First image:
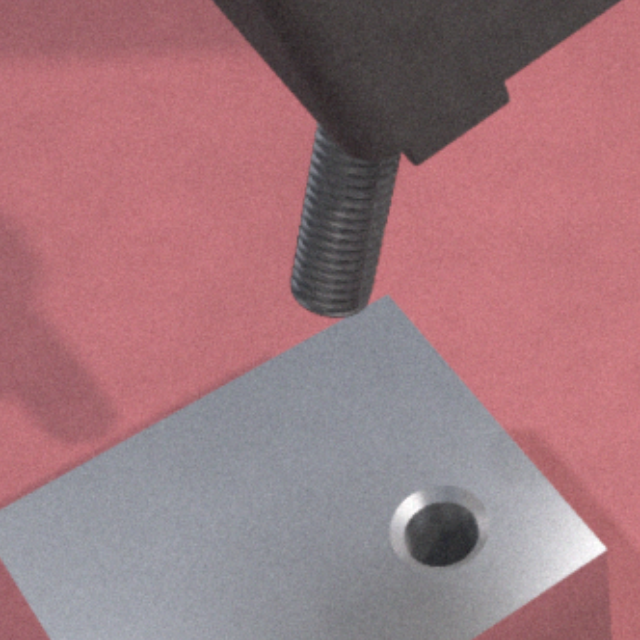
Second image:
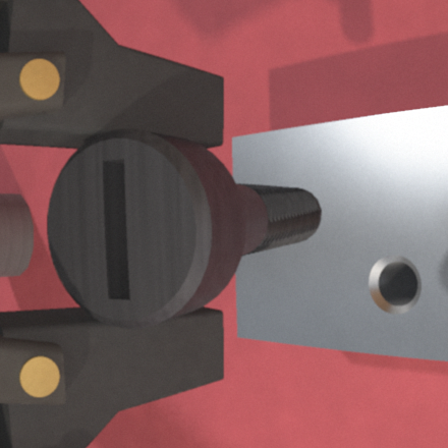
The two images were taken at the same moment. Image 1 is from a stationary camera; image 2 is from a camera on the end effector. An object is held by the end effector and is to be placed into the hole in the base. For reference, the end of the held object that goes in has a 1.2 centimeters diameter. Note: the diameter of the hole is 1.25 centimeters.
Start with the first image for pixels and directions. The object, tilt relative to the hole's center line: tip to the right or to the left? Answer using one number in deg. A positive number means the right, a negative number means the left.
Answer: -19
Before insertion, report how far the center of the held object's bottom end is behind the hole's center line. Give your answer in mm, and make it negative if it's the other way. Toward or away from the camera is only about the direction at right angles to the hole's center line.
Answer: 18
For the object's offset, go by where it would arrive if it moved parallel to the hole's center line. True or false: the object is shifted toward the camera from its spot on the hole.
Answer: False
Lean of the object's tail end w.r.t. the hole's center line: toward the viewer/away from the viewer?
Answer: away
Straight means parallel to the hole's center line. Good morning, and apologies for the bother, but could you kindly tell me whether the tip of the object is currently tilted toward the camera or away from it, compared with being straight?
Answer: Toward
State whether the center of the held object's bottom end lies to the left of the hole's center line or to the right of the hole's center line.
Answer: left
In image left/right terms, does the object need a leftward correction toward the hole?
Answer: No
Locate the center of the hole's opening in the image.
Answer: (440, 527)
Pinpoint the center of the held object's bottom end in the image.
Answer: (330, 292)
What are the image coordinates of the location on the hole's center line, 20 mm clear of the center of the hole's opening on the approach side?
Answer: (424, 464)
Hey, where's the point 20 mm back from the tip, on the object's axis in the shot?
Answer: (350, 187)
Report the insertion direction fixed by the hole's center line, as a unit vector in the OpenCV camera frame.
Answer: [-0.03, 0.56, 0.83]
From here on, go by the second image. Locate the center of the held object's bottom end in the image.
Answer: (295, 214)
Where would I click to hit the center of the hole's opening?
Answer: (394, 284)
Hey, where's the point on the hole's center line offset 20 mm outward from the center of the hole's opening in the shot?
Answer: (357, 292)
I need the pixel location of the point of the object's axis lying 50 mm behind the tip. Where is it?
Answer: (184, 224)
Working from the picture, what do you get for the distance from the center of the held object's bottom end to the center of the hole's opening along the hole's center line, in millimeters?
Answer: 44 mm
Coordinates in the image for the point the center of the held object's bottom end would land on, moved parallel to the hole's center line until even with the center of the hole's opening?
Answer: (391, 214)
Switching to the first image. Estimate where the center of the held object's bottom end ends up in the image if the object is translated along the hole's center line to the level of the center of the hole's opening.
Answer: (375, 452)
